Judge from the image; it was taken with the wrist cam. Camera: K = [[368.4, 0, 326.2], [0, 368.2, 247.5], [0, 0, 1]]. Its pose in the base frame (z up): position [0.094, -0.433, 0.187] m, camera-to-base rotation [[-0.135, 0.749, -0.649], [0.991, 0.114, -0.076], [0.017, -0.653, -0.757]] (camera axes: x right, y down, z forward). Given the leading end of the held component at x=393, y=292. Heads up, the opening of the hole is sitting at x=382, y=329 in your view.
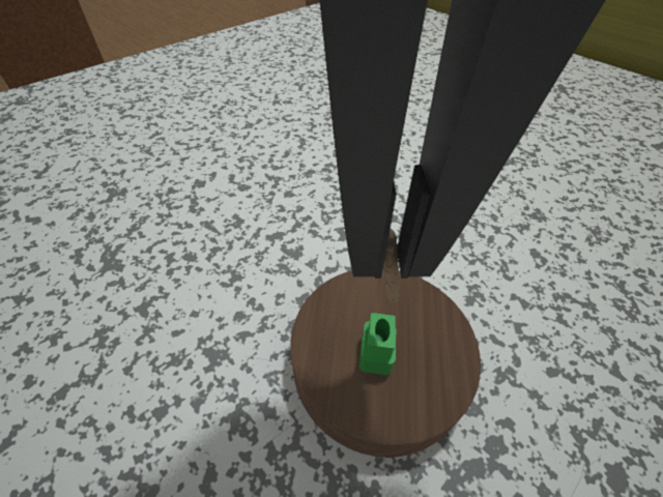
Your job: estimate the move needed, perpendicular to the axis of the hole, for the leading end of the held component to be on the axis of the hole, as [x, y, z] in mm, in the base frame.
[1.0, -0.2, 0.0]
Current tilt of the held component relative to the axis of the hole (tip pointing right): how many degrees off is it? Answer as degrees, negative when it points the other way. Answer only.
12
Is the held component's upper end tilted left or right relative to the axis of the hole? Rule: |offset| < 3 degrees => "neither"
Left
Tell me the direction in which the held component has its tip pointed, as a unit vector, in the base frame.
[0.04, 0.20, -0.98]
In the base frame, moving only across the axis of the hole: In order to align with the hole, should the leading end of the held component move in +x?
Yes
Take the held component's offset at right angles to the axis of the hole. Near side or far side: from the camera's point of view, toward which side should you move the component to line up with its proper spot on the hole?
Near side
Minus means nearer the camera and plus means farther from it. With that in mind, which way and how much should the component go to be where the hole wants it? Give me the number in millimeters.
-1.0 mm
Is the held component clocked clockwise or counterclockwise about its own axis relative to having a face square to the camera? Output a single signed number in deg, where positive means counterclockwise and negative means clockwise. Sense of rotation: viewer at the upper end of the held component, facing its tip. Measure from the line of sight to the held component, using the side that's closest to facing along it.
3
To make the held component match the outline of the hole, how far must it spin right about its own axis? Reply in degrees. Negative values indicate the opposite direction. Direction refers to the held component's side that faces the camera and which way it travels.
-8
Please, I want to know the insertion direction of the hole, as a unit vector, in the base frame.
[0.00, 0.00, -1.00]
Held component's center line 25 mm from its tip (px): x=389, y=245
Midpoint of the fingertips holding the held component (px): x=389, y=264
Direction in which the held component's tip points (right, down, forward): [0.18, 0.69, 0.70]
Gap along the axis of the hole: 27.3 mm
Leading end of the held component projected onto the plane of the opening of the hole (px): x=383, y=328
